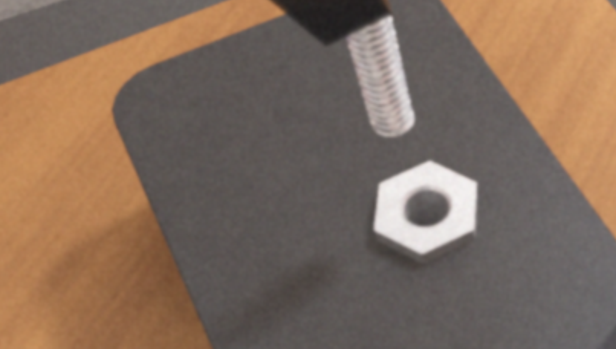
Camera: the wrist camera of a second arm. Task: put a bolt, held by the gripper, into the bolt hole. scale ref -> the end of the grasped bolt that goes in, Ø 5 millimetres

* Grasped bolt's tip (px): (392, 121)
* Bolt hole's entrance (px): (426, 206)
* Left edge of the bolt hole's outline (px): (403, 210)
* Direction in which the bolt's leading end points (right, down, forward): [0.02, 0.59, 0.80]
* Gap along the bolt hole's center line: 0.0149 m
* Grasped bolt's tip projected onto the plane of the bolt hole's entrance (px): (409, 196)
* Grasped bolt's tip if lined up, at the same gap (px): (411, 131)

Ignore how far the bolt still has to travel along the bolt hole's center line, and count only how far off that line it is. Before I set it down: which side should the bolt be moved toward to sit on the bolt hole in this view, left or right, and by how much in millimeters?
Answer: Right, 1.8 millimeters

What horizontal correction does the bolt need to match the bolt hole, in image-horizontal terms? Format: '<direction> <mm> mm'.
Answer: right 1.8 mm

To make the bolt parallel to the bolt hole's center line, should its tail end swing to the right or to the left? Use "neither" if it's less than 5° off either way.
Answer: neither

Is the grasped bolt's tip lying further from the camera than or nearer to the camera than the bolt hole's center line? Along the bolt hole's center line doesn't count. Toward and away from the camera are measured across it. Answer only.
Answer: Further
